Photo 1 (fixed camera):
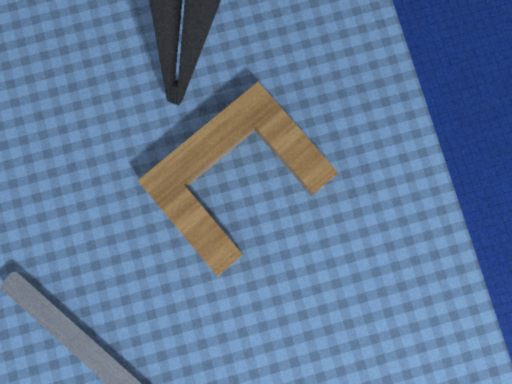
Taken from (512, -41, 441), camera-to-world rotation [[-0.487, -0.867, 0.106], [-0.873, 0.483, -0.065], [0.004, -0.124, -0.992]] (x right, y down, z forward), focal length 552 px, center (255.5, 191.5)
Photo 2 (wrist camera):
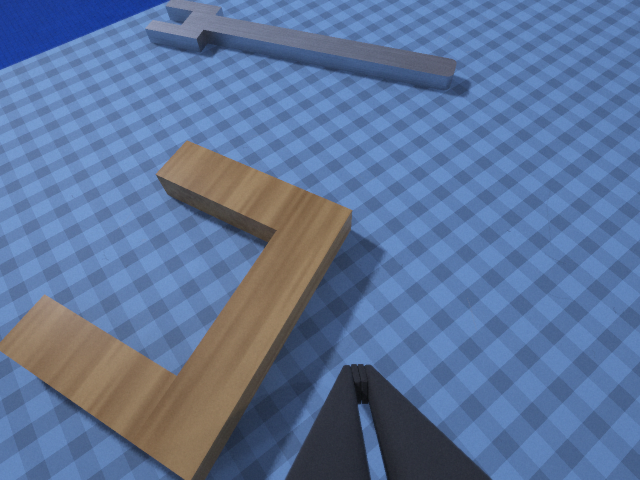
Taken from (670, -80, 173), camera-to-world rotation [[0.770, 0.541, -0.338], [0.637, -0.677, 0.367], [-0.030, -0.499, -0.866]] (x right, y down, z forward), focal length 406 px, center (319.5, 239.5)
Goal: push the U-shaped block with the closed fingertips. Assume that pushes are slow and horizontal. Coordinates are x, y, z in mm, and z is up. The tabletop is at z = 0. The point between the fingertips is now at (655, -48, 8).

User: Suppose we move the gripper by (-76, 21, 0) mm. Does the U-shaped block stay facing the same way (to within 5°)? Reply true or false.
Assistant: false

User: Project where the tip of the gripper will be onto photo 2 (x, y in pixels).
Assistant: (256, 234)

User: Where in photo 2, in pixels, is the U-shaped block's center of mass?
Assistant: (211, 290)
